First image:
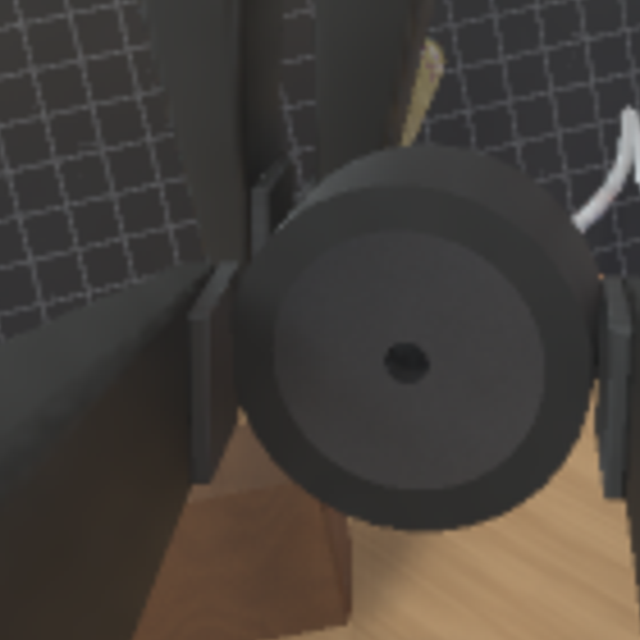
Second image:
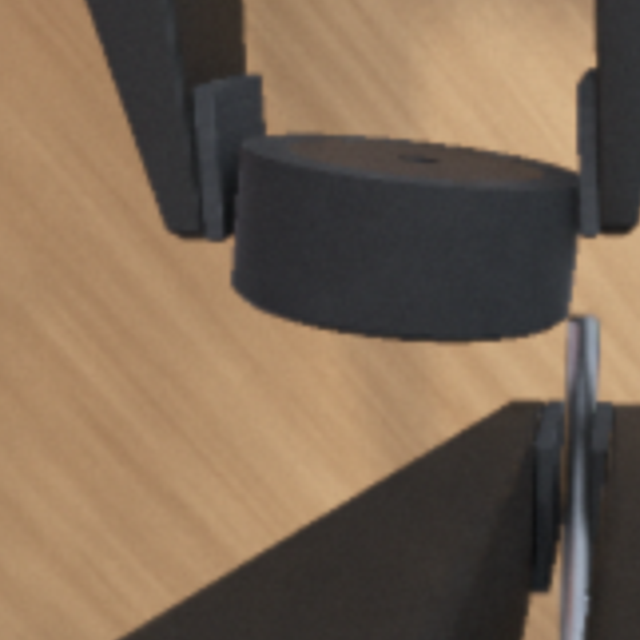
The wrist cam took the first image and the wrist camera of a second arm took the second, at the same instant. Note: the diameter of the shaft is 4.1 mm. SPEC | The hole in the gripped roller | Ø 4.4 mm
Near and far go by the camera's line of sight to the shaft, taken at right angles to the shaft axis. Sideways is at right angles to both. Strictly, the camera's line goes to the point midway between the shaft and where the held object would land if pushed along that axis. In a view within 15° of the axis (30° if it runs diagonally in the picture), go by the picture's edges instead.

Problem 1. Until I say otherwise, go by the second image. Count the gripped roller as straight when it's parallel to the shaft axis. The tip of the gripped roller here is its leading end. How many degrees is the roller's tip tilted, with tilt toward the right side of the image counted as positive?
-5°
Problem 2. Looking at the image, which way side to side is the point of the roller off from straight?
Left
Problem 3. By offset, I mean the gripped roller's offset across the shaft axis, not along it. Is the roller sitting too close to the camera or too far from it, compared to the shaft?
Too close
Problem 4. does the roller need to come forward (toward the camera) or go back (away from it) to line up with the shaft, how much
back, 6.8 mm
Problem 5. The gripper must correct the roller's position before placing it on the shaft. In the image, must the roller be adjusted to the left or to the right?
To the right
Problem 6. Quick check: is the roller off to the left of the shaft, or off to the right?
It's off to the left.
